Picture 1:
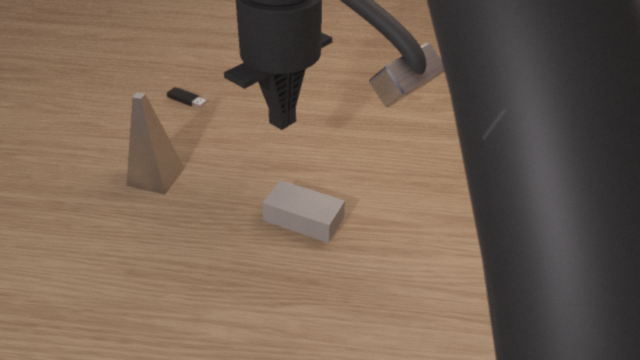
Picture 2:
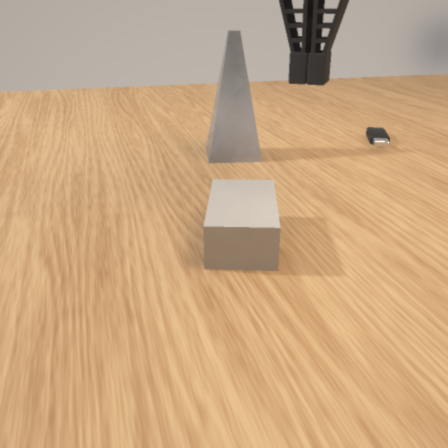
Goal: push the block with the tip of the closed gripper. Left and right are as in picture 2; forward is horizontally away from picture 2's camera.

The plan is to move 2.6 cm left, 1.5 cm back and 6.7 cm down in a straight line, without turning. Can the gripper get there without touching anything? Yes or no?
No
